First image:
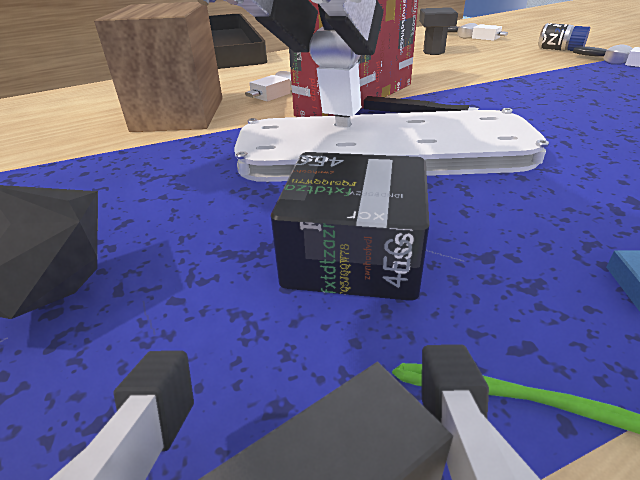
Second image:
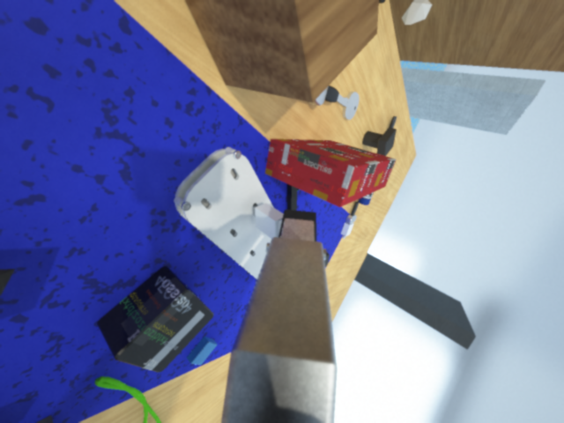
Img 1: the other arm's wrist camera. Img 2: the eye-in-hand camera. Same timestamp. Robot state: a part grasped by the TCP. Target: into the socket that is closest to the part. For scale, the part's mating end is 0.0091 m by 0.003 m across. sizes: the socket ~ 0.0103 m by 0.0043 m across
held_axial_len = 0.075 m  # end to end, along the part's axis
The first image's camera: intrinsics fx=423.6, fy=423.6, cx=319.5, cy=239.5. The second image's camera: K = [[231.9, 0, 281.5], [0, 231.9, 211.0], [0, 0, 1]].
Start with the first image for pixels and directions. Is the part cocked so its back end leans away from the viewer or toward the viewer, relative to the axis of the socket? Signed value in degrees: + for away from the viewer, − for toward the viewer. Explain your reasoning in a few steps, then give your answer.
If it were straight, the part would be seen about 69° from end-on
It's seen about 64° from end-on
Its back end leans 69 - 64 = 5° toward the viewer, so its leading end points away from the viewer
=> -5

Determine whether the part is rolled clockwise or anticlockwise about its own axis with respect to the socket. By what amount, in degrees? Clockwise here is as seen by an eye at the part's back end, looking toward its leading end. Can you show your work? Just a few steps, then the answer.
Across its leading end, its midline runs from (336, 124) to (350, 126)
Matched to the socket, that would run from (335, 126) to (351, 124)
So it's rolled about 30° clockwise
=> 30 degrees clockwise

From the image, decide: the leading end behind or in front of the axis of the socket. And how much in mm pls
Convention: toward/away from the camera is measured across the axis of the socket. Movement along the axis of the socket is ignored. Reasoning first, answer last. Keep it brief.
The first image: leading end at (343, 125), socket at (342, 124)
The second image: leading end at (254, 210), socket at (256, 207)
Let g be the gap along the axis, d the offset away from the first image's camera, and s the offset to the right in the first image
s ≈ 0.3 mm
In the first image it looks -0.6 mm out along the axis: 0.93 g + 0.36 d = -0.6
In the second image it looks 3.0 mm across the axis (down is positive): -0.93 d + 0.36 s = 3.0
Solving: g = 0.6 mm, d = -3.1 mm
=> 3.1 mm in front

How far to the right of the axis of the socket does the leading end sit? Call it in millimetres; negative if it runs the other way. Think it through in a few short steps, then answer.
Leading end at (343, 125), socket at (342, 124)
Gap along the axis ≈ 0.6 mm
Pushed straight in, it lands at (343, 126)
Its miss has a component of 0.5 px to the right
Scale that way ≈ 1.81 px/mm
Offset = 0.5 / 1.81 = 0.3 mm
=> 0.3

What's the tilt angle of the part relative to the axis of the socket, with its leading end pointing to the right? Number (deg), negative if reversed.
5

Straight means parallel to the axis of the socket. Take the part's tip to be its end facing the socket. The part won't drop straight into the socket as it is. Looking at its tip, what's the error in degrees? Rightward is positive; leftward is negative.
+5°
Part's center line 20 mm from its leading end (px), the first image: (339, 89)
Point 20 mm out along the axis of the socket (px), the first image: (342, 87)
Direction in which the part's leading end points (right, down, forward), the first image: [0.13, 0.75, 0.65]
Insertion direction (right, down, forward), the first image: [0.03, 0.81, 0.59]
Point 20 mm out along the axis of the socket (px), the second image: (274, 217)
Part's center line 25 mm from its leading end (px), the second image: (274, 224)
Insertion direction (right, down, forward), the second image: [-0.75, -0.41, 0.52]
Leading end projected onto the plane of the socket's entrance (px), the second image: (253, 210)
